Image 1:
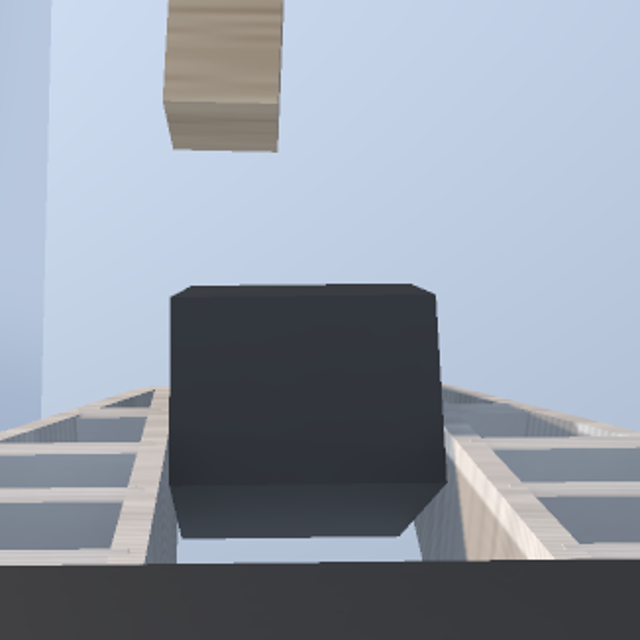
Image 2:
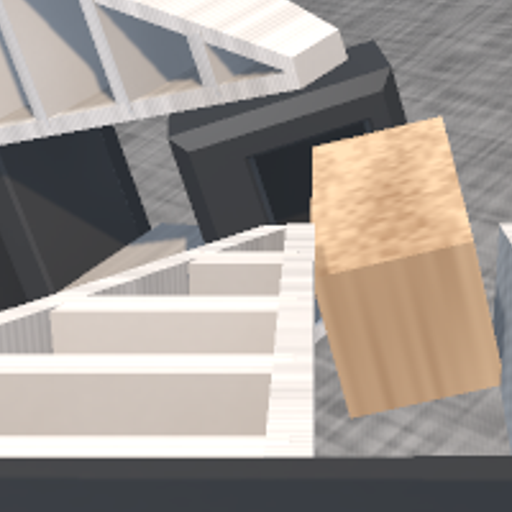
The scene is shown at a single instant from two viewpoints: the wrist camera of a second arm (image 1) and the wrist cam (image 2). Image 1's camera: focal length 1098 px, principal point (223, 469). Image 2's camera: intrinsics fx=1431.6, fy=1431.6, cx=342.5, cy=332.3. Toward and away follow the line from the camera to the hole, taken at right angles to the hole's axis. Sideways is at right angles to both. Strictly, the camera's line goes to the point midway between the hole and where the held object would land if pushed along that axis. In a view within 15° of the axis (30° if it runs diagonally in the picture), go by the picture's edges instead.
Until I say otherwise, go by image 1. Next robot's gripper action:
Swing the held part's back end 3.5° left and 5.7° away from the camera, pivoting on its leading end. Roll it 2.5° counterclockwise, as seen from its back end. Shift the held part 0.7 cm right and 0.5 cm toward the camera. Then push it straight in.
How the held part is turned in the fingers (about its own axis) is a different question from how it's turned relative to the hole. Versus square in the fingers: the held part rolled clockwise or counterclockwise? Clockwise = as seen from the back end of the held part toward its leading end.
Counterclockwise
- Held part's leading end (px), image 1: (222, 127)
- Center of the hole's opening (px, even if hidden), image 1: (293, 335)
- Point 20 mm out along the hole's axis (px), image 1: (288, 148)
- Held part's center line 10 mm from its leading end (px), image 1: (227, 40)
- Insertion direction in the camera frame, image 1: [0.01, 0.97, -0.23]
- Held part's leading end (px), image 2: (391, 192)
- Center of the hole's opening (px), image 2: (326, 198)
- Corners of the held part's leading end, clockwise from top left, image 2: (312, 147), (441, 116), (468, 236), (343, 265)
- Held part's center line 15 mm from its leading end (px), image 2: (400, 259)
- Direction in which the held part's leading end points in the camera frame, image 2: [-0.02, -0.44, 0.90]
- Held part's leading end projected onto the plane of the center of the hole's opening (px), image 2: (360, 125)
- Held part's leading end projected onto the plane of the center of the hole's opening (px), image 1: (225, 356)
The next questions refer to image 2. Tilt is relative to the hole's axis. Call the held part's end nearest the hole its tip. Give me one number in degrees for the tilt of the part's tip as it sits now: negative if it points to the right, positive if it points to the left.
-6.0°
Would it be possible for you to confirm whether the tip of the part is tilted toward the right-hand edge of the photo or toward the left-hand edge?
It is tilted toward the right-hand edge.
